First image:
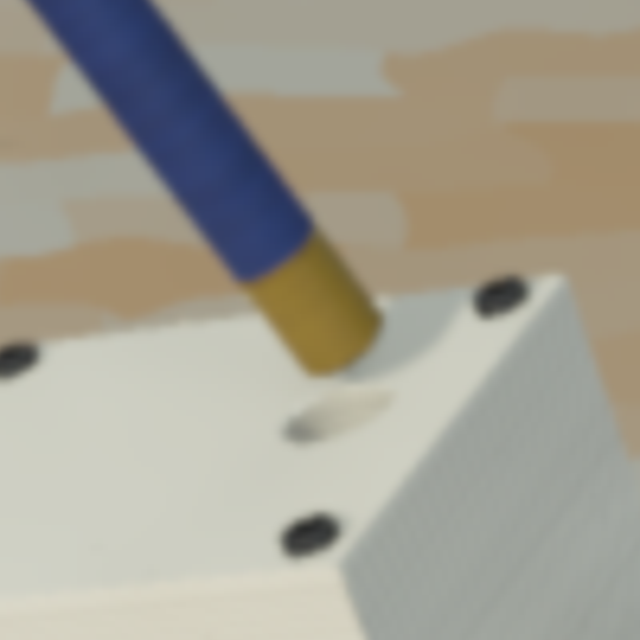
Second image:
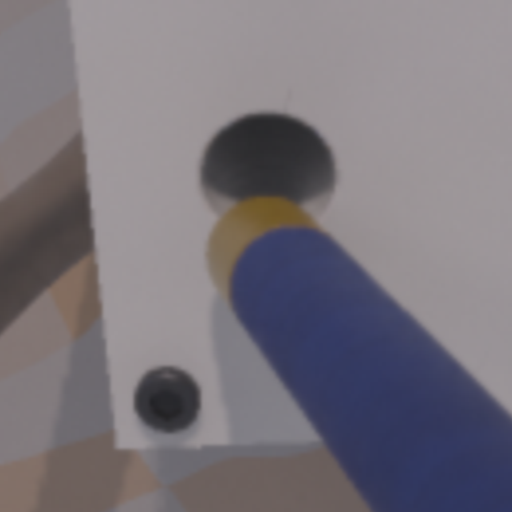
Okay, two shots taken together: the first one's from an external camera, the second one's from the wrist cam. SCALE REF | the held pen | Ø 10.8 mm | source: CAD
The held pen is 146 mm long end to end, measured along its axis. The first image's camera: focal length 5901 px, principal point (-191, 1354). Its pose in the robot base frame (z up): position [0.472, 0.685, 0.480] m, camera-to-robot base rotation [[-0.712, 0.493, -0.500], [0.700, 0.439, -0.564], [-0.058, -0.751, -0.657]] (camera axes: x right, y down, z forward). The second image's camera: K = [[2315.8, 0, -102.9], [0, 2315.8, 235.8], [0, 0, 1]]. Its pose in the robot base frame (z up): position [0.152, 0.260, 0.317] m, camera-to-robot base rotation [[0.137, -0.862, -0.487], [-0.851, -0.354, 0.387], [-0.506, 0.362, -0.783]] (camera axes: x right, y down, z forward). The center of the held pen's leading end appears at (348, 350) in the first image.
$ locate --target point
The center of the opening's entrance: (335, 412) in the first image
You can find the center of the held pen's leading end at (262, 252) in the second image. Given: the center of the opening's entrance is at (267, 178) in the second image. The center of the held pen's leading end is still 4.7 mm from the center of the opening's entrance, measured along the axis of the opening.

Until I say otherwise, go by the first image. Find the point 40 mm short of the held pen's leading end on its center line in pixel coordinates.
(140, 69)

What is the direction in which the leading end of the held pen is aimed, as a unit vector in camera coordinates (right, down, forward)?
[0.59, 0.68, 0.44]

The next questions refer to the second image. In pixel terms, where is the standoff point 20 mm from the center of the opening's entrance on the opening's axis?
(260, 258)

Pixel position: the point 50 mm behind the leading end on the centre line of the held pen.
(386, 398)

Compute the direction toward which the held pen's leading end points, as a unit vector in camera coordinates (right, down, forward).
[-0.02, -0.20, 0.98]

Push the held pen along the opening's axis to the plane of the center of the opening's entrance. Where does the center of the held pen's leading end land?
(264, 233)

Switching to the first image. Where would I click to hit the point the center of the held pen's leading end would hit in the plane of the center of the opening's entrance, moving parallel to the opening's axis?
(361, 387)

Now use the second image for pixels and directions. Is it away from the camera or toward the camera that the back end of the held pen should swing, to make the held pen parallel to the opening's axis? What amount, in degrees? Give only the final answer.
Away, 11°

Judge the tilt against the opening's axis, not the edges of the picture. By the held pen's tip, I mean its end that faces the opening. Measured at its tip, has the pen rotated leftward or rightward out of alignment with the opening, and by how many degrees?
Leftward, 11°

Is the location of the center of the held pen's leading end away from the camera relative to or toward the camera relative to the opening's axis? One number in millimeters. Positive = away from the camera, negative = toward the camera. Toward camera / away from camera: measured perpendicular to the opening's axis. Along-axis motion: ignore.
6

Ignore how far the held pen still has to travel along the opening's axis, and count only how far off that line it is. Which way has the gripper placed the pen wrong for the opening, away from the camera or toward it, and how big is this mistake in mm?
Away from the camera, 6 mm.

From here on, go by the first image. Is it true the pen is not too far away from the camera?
No

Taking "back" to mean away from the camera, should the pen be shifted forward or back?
forward
